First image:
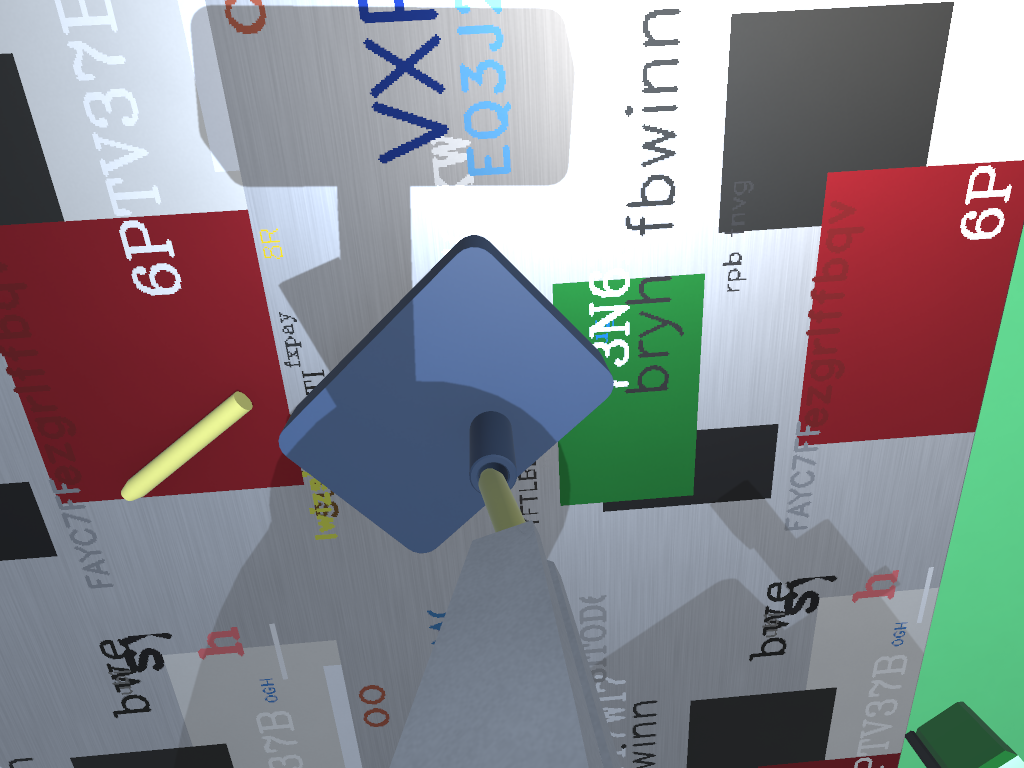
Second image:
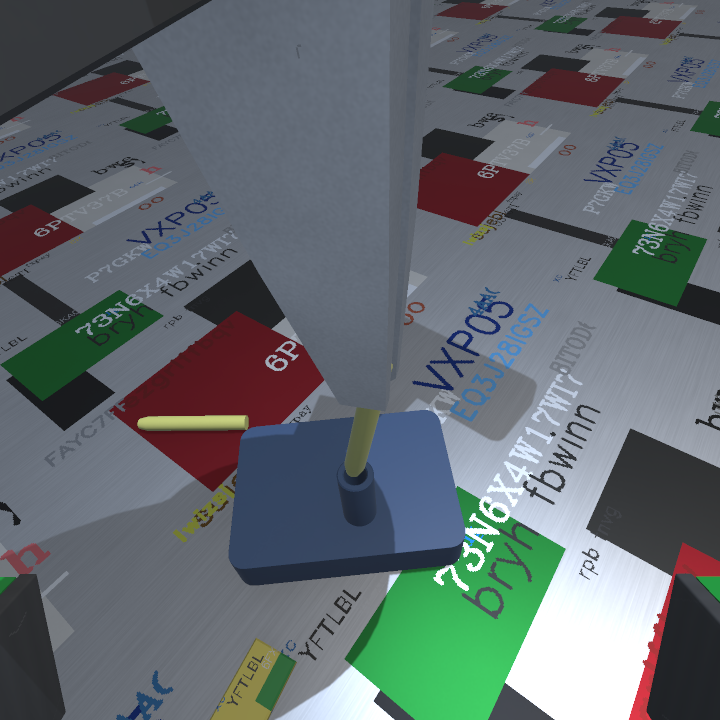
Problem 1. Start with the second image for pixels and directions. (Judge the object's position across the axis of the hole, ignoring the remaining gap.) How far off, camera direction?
1 mm too far from the camera.

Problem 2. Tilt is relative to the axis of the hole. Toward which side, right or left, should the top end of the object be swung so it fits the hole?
left
